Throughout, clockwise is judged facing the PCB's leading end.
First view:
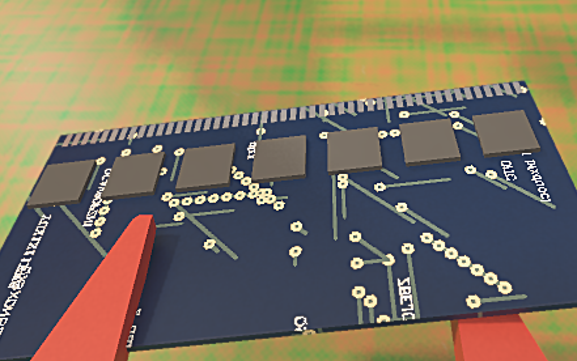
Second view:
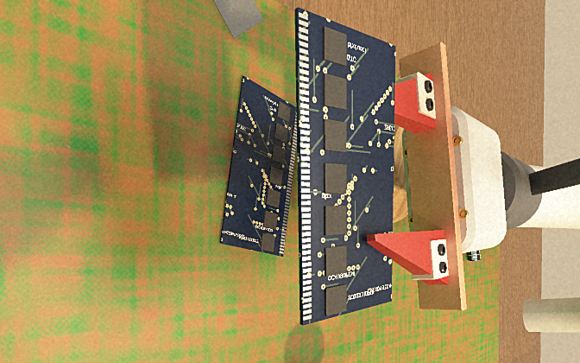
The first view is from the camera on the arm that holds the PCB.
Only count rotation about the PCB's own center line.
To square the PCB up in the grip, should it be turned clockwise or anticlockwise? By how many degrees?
7.8 degrees anticlockwise
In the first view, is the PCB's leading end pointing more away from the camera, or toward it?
away
